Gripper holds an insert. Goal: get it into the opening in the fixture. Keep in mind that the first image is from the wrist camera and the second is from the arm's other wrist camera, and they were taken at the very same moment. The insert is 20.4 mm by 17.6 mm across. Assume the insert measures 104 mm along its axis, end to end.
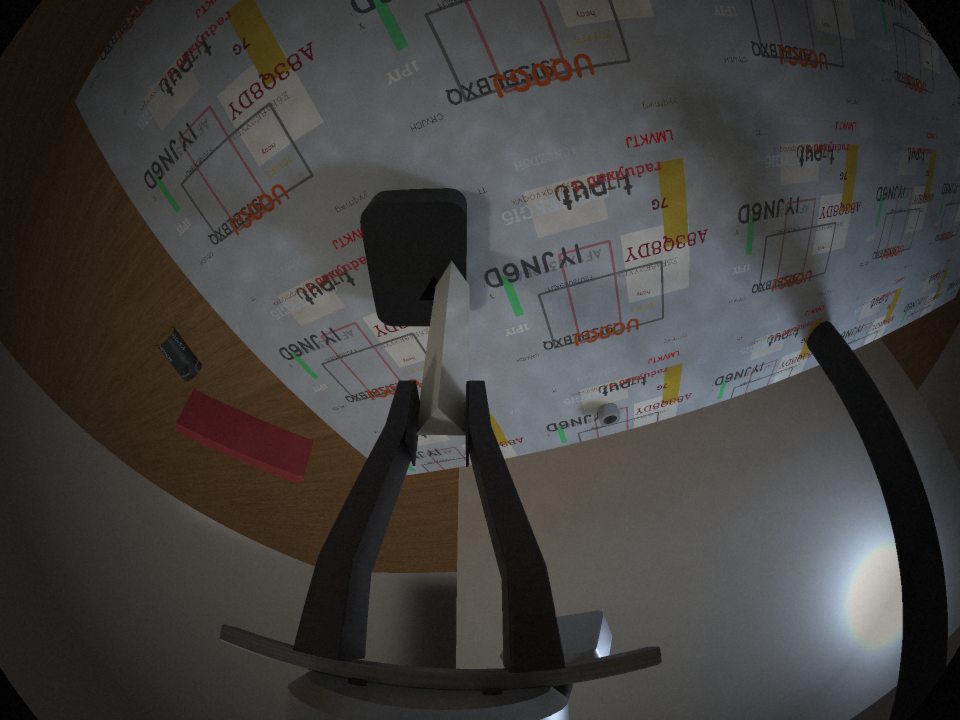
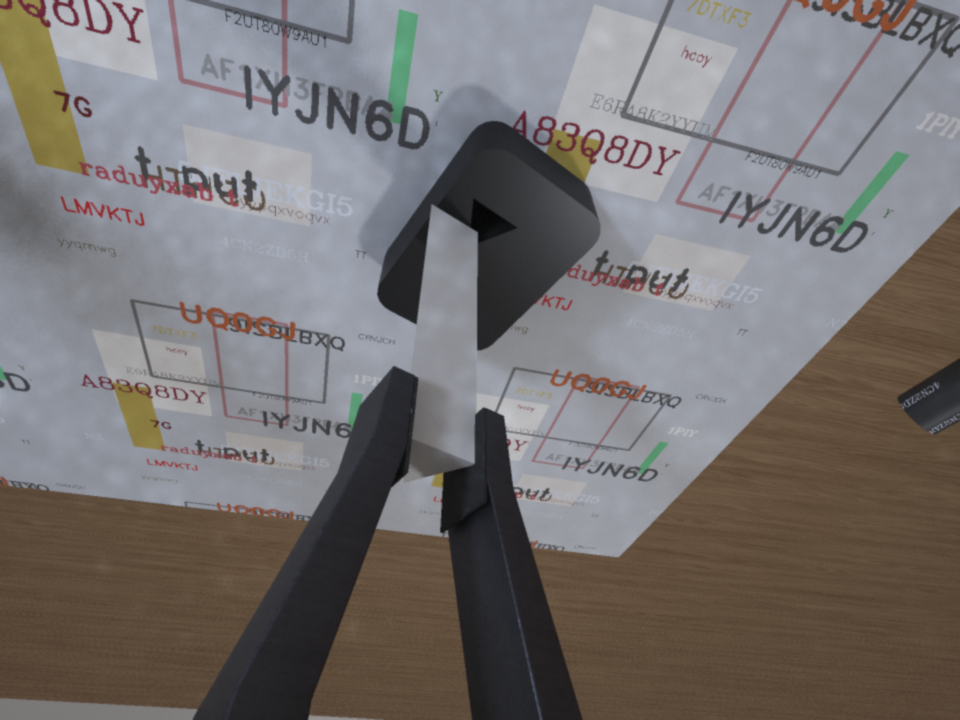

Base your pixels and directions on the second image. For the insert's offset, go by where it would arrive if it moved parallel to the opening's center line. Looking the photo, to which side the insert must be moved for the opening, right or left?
Right

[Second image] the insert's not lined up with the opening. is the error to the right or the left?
to the left

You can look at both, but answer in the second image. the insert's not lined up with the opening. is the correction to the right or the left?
to the right

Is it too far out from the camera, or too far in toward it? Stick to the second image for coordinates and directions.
Too far out from the camera, 2.7 mm.
